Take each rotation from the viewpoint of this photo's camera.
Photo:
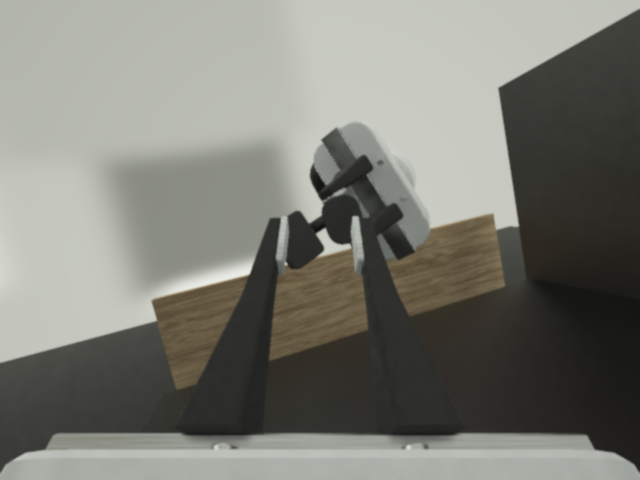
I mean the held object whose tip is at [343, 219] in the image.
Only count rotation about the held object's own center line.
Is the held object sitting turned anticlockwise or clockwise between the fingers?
clockwise
